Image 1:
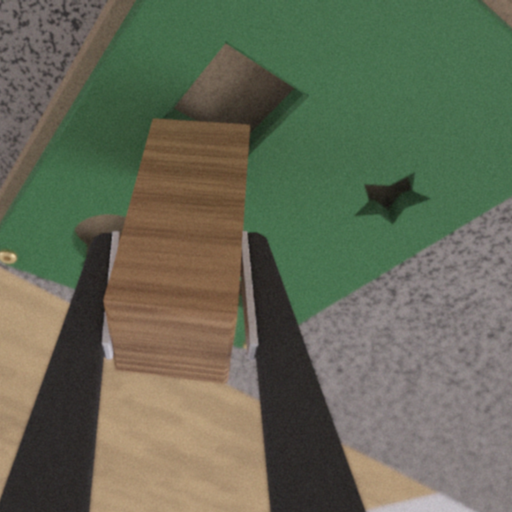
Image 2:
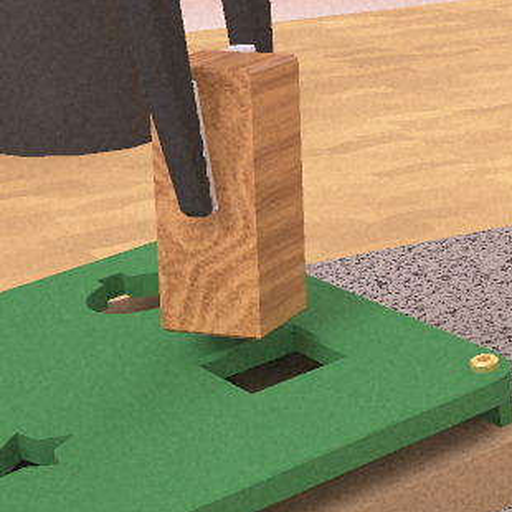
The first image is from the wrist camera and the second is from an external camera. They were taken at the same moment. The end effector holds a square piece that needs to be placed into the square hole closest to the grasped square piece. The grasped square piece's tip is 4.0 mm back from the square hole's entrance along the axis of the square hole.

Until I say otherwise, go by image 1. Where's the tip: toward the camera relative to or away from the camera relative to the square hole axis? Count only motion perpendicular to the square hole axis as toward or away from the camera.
Away

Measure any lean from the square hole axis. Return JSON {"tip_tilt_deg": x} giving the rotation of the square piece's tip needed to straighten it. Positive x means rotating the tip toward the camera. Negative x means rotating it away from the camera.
{"tip_tilt_deg": 5}

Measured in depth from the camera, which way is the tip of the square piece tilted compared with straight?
Away from the camera

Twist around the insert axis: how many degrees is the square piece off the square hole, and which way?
34°, counterclockwise

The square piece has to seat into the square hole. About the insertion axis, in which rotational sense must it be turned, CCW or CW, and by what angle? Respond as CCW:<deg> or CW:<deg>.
CW:34
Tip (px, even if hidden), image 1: (199, 158)
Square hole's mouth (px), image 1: (233, 108)
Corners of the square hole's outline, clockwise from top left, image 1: (225, 45), (304, 96), (240, 159), (166, 119)
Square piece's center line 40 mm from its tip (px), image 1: (176, 304)
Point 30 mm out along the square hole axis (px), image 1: (244, 215)
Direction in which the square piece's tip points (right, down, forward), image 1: [0.15, -0.74, 0.65]
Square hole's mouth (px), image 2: (273, 357)
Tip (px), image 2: (235, 321)
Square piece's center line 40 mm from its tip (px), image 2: (226, 107)
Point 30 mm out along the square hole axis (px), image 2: (246, 200)
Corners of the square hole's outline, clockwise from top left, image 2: (197, 361), (291, 326), (349, 353), (253, 391)
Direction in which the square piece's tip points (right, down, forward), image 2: [0.00, 0.97, 0.23]
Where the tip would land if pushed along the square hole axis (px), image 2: (239, 341)
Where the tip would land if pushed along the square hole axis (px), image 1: (199, 146)

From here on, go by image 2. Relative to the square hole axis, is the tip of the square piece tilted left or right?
Left

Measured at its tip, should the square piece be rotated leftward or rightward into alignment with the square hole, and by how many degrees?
Rightward, 7°

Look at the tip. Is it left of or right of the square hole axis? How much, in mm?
Left, 5.6 mm

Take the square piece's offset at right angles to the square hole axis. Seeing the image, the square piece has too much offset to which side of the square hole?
The left
